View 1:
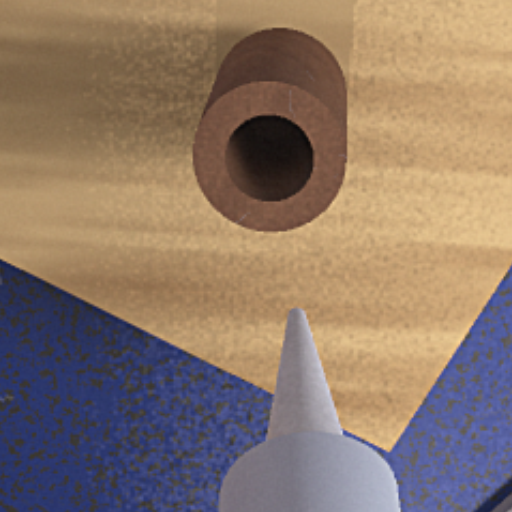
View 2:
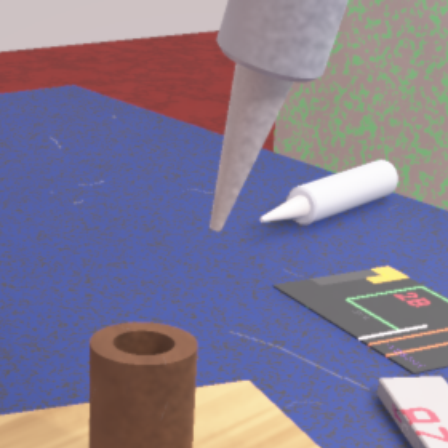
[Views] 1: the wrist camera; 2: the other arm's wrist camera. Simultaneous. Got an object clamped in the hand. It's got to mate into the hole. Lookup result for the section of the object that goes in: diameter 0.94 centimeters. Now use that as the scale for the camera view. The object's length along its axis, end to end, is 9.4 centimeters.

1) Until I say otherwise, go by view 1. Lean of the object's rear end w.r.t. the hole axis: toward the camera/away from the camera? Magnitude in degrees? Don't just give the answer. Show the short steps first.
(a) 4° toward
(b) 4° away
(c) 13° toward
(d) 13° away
If it were straight, the object would be seen about 23° from end-on
It's seen about 36° from end-on
Its rear end leans 36 - 23 = 13° away from the camera, so its tip points toward the camera
So: d
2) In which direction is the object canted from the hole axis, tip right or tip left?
Left
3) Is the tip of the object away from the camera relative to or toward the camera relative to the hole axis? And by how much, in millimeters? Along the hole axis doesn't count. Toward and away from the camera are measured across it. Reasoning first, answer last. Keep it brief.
View 1: tip at (296, 314), hole at (269, 158)
View 2: tip at (215, 228), hole at (144, 342)
Let g be the gap along the axis, d the offset away from view 1's camera, and s the offset to the right in view 1
s ≈ 5.2 mm
In view 1 it looks 15.7 mm out along the axis: 0.28 g + 0.96 d - 0.05 s = 15.7
In view 2 it looks 18.5 mm out along the axis: 0.92 g - 0.29 d + 0.27 s = 18.5
Solving: g = 21.8 mm, d = 10.3 mm
So: Away, 10.3 mm
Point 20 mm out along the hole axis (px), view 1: (259, 212)
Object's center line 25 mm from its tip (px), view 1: (307, 472)
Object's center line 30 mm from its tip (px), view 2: (273, 45)
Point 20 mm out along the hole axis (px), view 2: (147, 229)
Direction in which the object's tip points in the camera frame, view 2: [-0.28, 0.81, 0.52]
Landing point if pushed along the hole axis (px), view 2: (208, 354)
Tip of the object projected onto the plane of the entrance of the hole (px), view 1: (302, 246)
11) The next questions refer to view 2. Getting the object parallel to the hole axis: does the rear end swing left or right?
Left
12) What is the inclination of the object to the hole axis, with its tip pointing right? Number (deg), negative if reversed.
-13
